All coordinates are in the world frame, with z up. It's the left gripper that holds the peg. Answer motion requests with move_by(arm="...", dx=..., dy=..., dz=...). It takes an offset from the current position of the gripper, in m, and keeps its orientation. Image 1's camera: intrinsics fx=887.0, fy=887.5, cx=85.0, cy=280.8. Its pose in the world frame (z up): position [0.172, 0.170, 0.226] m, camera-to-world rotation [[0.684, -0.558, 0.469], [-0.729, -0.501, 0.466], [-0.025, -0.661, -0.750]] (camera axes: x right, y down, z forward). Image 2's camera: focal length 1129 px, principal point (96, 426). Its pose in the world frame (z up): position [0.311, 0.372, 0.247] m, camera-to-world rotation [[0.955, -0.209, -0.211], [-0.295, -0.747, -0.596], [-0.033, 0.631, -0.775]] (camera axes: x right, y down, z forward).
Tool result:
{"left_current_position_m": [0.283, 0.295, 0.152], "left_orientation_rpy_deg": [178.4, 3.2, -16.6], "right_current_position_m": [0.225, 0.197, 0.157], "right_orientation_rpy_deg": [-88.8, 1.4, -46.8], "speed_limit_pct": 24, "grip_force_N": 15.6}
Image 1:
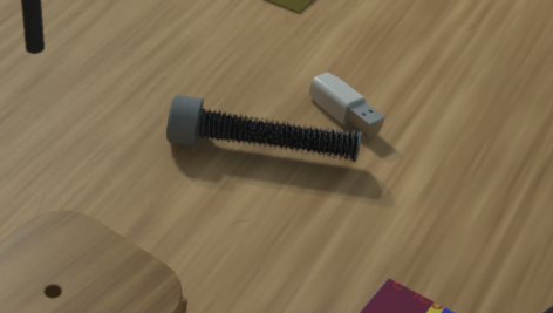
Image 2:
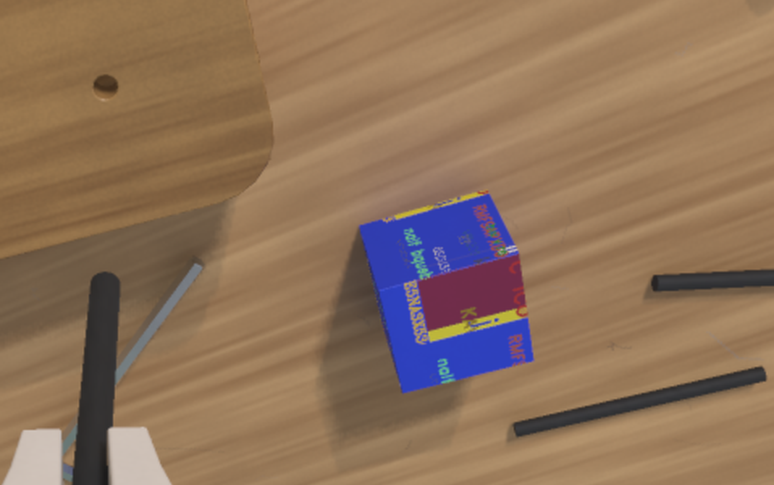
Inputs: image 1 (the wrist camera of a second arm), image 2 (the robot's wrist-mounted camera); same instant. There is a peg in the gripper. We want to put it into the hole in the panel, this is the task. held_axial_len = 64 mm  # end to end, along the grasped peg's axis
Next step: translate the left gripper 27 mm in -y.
move_by(arm="left", dx=0.000, dy=-0.027, dz=0.000)
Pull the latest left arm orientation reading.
[178.4, 3.2, -16.6]
